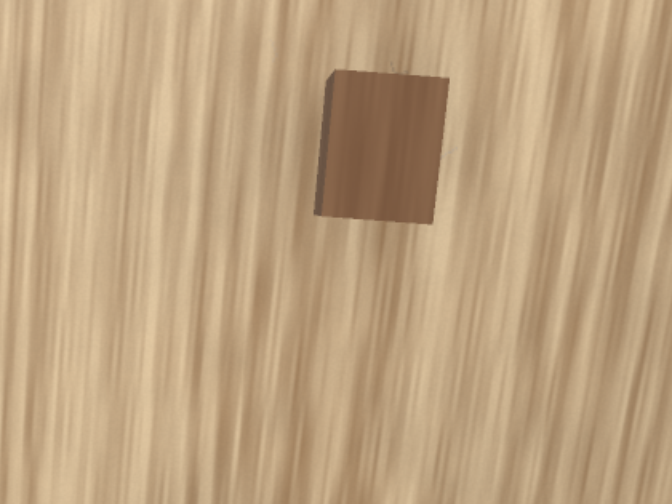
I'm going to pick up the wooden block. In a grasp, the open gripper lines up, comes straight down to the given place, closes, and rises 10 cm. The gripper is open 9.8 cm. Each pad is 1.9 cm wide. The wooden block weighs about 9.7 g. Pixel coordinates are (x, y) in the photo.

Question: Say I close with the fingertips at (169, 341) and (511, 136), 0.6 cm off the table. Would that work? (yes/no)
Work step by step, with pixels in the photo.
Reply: Way in: clear.
The fingers overlap it by 1.3 cm from their tips.
They meet a corner or a slope.
That's too steep for friction to hold.
Answer: no
